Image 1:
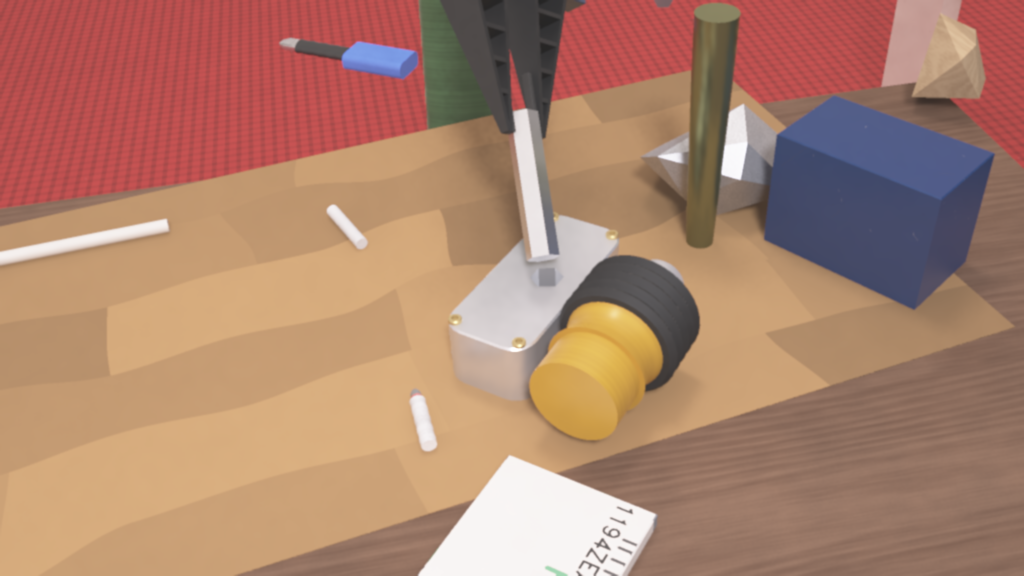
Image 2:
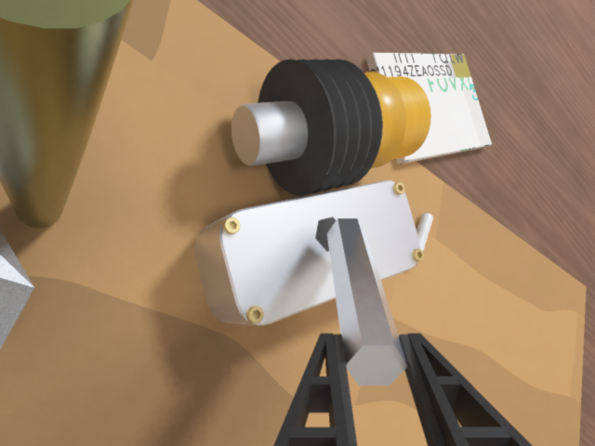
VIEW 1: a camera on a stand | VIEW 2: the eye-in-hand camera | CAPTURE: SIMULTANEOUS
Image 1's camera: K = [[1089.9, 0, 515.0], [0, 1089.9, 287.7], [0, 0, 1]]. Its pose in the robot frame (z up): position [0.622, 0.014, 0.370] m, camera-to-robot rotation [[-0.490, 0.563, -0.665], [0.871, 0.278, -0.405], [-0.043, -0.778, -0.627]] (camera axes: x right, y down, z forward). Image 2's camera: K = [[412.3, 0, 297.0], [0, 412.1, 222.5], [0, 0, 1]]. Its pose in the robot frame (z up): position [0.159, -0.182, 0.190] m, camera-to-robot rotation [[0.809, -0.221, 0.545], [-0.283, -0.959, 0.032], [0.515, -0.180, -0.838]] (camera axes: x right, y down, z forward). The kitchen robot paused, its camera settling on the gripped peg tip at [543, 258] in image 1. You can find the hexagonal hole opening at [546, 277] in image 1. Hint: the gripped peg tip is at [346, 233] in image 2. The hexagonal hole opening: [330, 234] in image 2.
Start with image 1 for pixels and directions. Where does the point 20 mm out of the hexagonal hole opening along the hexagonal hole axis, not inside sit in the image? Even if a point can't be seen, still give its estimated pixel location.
[545, 243]
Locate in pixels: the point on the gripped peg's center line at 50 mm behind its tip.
[528, 156]
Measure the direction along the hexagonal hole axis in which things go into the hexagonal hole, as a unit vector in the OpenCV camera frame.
[0.04, 0.78, 0.63]
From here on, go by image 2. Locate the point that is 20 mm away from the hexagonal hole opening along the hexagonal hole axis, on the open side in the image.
[360, 225]
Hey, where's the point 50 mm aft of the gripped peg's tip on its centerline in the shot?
[364, 312]
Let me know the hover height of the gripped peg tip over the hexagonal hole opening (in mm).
10.8 mm
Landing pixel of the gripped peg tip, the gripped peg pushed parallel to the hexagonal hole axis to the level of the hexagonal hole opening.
[331, 237]
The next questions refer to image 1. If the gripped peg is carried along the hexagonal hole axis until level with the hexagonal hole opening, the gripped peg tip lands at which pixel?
[543, 276]
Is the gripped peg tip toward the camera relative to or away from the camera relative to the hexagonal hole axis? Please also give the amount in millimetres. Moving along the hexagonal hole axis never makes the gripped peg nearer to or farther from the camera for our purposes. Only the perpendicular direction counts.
away, 0.9 mm
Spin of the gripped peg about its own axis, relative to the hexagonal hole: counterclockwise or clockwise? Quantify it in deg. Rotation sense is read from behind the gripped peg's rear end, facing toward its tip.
clockwise, 6.7 deg
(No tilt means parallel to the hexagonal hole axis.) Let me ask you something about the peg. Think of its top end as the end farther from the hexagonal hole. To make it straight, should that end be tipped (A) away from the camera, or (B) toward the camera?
B
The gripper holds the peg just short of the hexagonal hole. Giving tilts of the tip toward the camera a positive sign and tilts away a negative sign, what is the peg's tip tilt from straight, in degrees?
+47.8°
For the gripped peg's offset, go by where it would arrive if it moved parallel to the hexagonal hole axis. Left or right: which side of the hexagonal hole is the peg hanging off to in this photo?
left
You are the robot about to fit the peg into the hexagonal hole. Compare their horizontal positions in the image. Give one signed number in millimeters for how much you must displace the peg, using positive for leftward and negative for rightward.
-1.4 mm
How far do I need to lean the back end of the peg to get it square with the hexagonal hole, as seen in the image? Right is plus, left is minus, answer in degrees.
6.6°
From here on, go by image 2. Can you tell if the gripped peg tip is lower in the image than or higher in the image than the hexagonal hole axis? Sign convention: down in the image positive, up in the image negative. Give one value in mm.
1.6
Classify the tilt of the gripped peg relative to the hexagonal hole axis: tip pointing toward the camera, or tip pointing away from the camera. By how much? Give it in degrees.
away, 40.5 deg
